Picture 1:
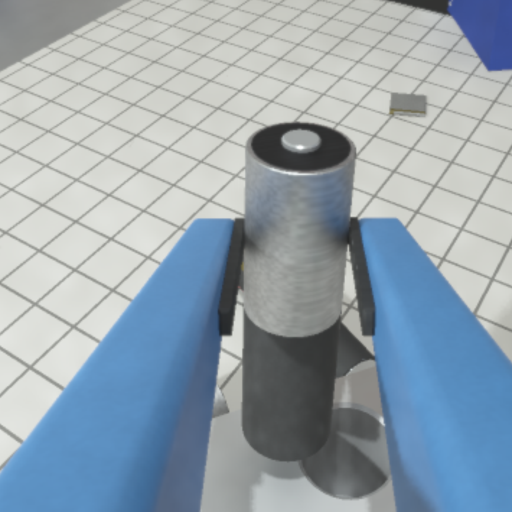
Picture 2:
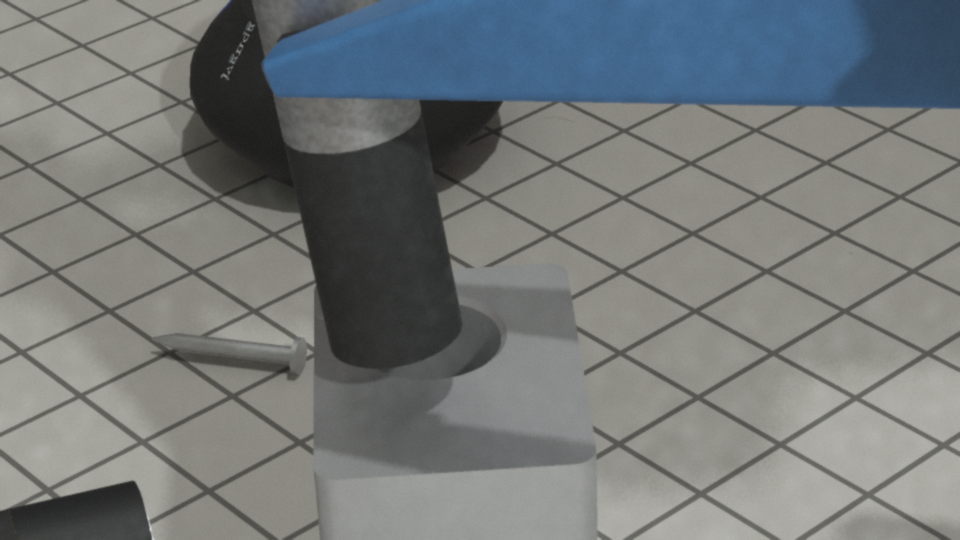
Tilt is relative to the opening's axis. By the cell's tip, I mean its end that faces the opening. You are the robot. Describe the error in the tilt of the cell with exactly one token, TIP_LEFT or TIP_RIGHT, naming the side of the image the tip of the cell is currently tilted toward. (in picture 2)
TIP_RIGHT
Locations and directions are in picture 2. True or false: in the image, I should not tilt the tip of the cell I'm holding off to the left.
False
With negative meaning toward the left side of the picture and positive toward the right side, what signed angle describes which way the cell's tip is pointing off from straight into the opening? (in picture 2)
+7.0°
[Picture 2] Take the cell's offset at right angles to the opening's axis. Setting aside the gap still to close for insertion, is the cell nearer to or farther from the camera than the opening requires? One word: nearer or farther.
nearer
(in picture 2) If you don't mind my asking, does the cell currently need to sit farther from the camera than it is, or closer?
farther
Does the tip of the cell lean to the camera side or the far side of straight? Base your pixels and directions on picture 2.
It leans to the camera side, by 5.6°.
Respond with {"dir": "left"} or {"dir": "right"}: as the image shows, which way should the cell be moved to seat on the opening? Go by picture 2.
{"dir": "right"}
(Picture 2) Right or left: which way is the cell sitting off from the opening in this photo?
left
